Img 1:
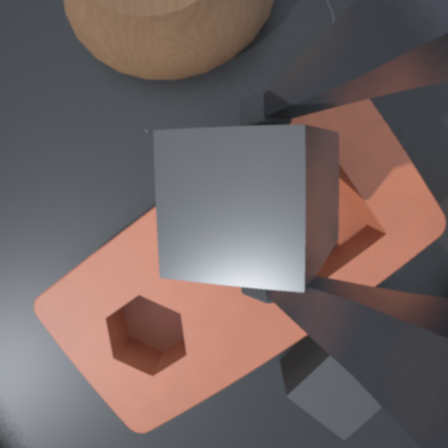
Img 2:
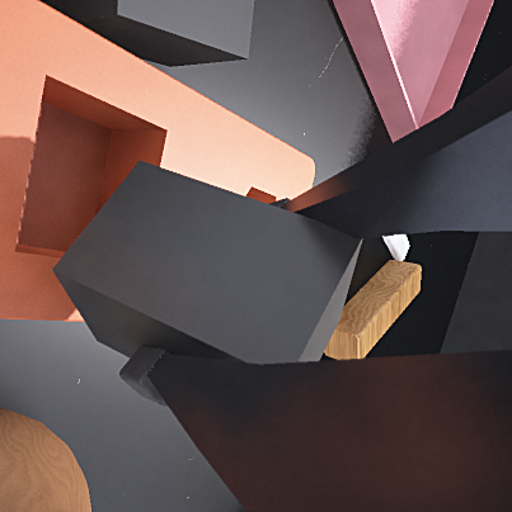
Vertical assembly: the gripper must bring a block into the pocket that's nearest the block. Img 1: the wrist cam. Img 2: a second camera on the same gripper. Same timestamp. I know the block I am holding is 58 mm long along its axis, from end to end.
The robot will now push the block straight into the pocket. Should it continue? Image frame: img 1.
Not yet. Swing the block's tail end 19.7° to the right and 3.3° toward the top of the picture, pivoting on its tip. Roll it 35.6° anticlockwise, as seen from its tail end. Move the block 10.9 mm to the right and 14.8 mm toward the bottom of the picture. Then slide it straight in.
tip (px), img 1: x=286, y=185
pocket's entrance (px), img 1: x=310, y=222
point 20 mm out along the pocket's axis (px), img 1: x=319, y=229
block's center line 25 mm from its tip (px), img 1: x=266, y=192
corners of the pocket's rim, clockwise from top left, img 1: x=230, y=209, x=323, y=141, x=386, y=234, x=296, y=299
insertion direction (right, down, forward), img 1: [0.03, -0.07, 1.00]
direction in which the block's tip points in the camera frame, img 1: [0.36, -0.13, 0.92]
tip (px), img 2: x=116, y=256
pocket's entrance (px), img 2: x=98, y=185
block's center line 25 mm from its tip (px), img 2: x=196, y=291
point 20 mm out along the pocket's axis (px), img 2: x=146, y=191
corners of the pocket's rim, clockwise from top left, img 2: x=45, y=74, x=167, y=130, x=138, y=269, x=14, y=251
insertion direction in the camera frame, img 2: [-0.72, -0.24, 0.65]
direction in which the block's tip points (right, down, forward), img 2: [-0.85, -0.39, 0.37]
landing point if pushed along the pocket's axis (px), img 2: x=86, y=248
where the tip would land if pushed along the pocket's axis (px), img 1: x=283, y=184
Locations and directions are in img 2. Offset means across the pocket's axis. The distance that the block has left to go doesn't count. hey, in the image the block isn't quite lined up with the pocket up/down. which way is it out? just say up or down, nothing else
down
